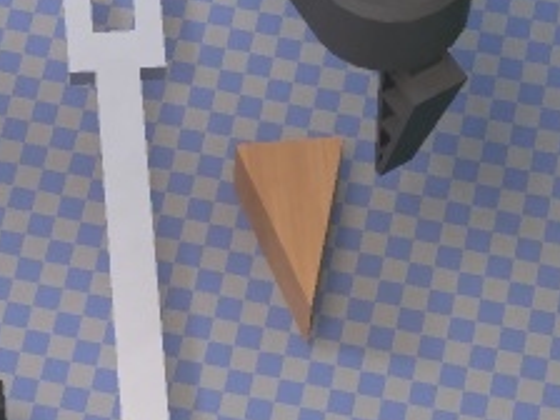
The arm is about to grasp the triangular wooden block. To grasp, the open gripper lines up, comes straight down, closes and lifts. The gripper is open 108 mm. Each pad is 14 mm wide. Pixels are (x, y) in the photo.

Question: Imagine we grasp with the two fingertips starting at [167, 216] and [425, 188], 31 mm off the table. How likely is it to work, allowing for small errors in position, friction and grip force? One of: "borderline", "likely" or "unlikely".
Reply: likely
